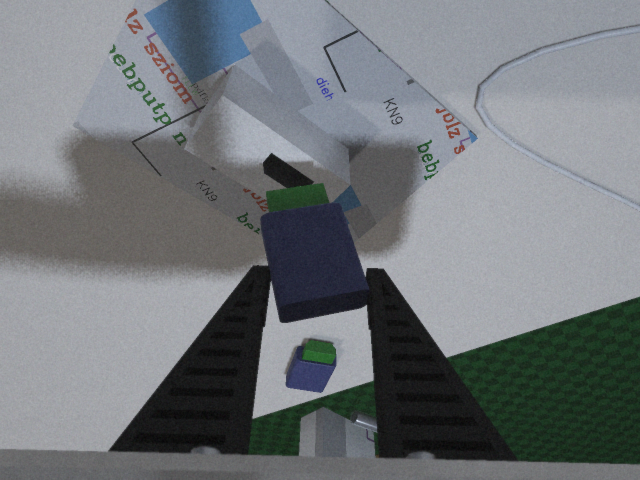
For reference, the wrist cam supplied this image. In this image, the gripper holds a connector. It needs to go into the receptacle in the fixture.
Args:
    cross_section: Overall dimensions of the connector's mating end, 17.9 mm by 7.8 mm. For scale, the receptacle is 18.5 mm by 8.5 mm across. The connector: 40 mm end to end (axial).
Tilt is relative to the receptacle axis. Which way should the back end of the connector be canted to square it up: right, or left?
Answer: It should be canted left.

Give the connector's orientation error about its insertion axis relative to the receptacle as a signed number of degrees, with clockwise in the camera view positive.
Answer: -38°

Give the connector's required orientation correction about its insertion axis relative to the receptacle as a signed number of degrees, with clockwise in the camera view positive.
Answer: 38°

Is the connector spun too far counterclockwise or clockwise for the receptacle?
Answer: Counterclockwise

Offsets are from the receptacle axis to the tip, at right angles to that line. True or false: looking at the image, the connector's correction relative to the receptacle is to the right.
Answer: False

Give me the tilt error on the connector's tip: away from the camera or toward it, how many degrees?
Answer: Toward the camera, 12°

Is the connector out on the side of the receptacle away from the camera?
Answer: No
